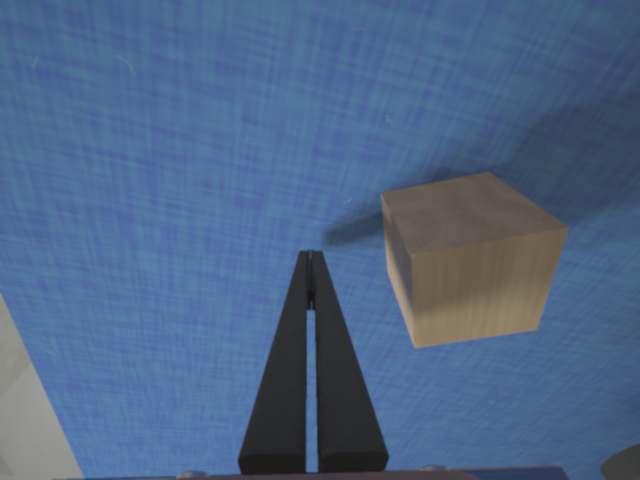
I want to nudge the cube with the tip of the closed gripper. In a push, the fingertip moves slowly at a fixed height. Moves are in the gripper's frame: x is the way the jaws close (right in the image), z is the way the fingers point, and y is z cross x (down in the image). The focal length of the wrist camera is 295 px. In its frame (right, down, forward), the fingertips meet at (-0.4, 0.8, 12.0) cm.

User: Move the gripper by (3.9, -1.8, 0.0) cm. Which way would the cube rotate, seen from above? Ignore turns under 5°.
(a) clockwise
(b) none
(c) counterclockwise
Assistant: a
